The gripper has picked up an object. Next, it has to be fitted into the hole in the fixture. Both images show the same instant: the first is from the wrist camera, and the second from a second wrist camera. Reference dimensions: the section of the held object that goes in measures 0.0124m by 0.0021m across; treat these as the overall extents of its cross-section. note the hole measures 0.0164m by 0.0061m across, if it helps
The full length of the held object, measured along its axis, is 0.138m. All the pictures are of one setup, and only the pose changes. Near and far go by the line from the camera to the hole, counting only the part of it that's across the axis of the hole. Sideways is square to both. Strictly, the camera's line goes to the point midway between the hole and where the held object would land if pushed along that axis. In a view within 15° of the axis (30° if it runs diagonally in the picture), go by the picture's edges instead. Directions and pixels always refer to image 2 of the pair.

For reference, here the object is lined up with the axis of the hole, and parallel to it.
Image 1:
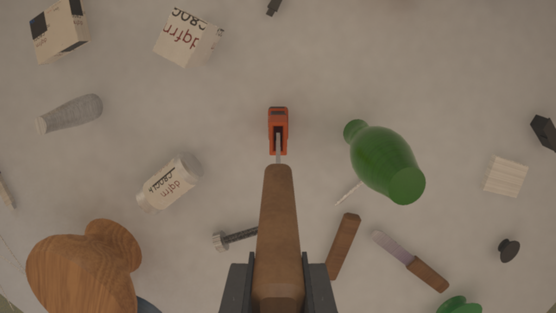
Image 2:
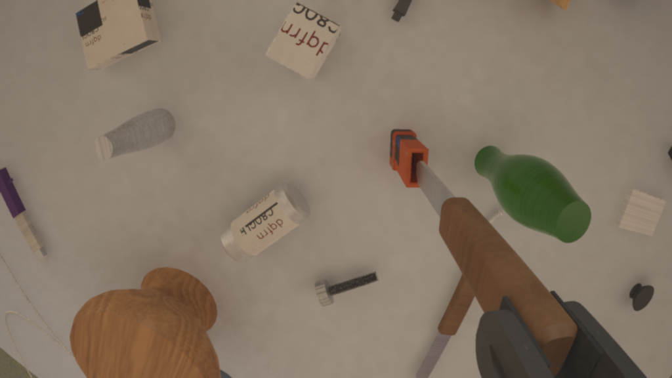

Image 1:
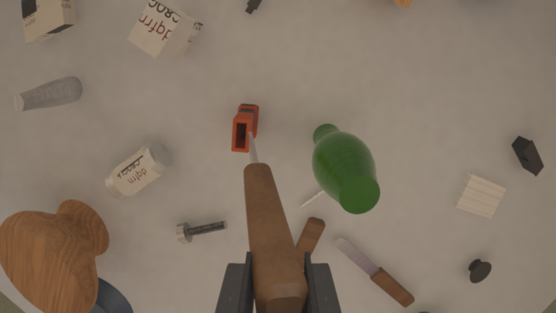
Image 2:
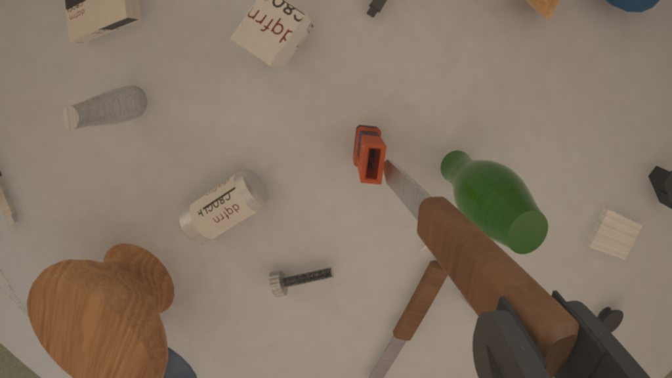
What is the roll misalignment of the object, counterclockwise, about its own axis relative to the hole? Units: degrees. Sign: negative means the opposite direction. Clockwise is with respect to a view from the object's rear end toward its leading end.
+6

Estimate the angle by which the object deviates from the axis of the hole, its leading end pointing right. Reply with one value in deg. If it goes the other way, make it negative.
-7

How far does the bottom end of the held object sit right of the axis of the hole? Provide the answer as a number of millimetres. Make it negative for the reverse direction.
+4.9

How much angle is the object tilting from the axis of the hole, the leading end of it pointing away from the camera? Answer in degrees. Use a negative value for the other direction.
-4
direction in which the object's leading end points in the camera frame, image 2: [-0.14, -0.34, 0.93]
